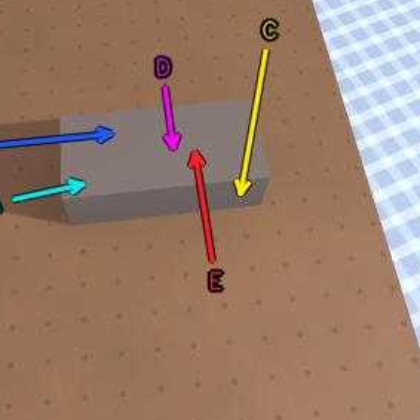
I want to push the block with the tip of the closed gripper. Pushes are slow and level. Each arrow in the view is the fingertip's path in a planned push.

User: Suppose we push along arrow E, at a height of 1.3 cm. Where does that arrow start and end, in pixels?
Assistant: From (212, 260) to (195, 152)

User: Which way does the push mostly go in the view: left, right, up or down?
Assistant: up

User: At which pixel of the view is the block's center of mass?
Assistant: (162, 161)

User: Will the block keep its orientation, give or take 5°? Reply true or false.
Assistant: false
